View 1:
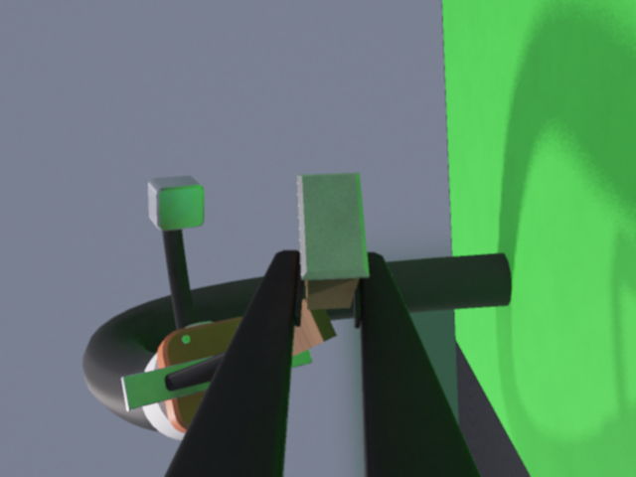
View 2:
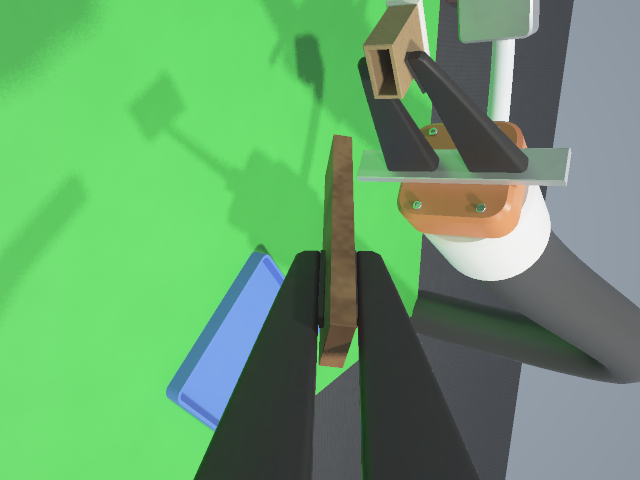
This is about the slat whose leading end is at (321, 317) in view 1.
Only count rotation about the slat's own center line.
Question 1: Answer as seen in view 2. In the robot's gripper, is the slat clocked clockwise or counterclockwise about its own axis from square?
Clockwise
